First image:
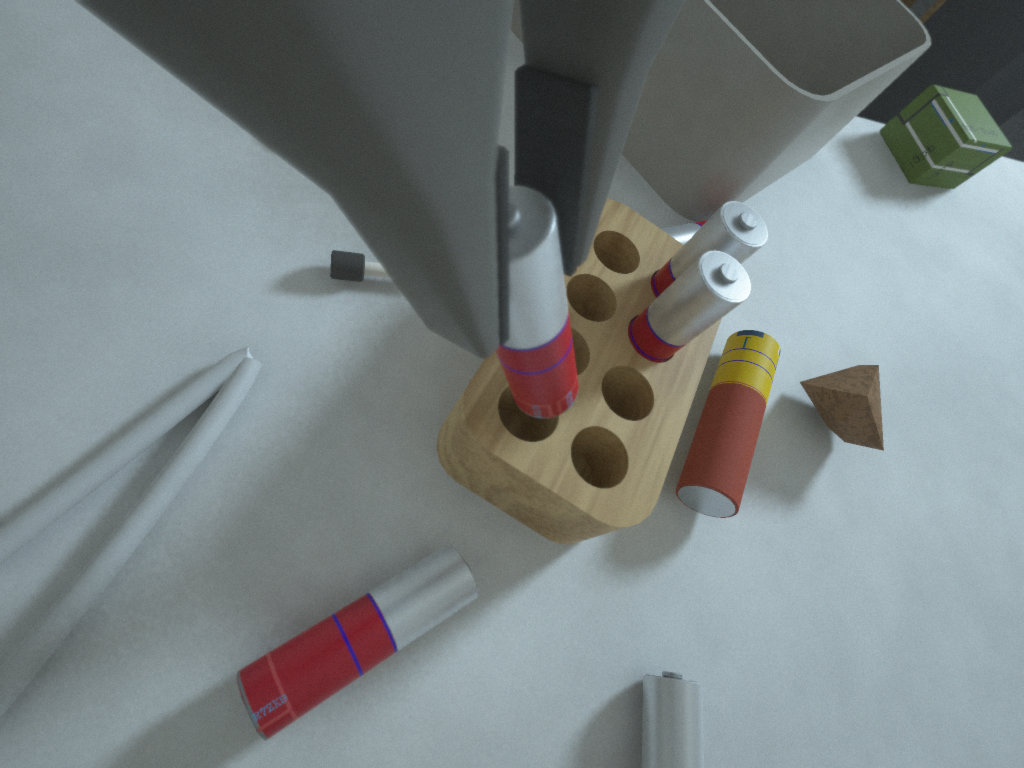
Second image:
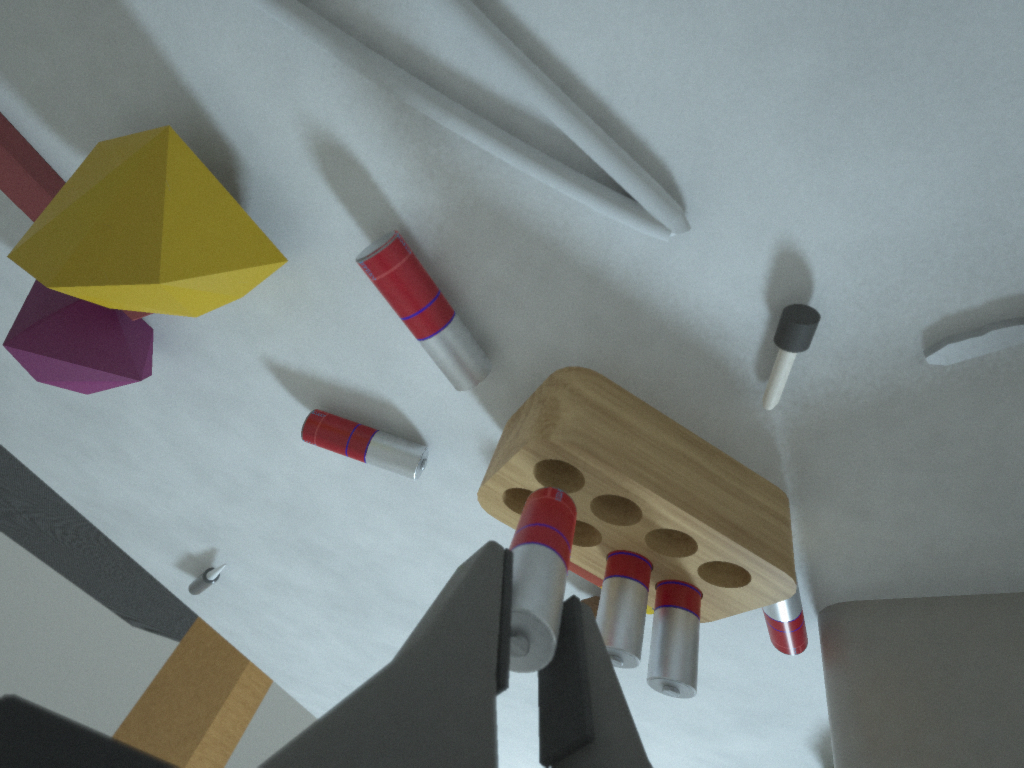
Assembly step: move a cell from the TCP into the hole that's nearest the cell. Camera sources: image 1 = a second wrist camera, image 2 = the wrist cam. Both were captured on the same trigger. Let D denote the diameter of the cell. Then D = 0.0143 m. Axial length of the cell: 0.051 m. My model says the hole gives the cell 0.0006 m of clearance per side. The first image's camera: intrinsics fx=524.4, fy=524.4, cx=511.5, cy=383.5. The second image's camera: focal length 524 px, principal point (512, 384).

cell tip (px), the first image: (545, 389)
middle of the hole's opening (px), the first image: (529, 410)
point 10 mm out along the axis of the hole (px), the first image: (544, 394)
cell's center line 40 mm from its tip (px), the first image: (514, 269)
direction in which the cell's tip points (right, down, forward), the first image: [0.17, 0.46, 0.87]
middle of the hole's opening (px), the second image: (558, 476)
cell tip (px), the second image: (550, 510)
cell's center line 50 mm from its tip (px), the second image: (516, 642)
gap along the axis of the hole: 12 mm
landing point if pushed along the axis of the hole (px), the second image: (560, 476)
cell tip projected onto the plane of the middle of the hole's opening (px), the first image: (526, 408)
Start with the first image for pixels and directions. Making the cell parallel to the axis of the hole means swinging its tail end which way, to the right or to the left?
right
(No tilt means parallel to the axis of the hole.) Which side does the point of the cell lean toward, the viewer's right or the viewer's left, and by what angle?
The viewer's right, 28.7°
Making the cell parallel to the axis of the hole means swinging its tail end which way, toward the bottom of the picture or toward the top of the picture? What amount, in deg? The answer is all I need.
down, 3.3°
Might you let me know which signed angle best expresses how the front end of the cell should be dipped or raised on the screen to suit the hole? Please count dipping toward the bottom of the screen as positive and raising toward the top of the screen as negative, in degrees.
-3.3°
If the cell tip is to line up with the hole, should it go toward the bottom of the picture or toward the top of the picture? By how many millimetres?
down, 1 mm
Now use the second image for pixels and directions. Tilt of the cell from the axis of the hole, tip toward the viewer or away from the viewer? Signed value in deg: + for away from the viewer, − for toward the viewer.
28.9
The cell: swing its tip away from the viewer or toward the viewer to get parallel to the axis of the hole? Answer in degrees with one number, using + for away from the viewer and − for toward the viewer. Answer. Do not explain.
-28.9
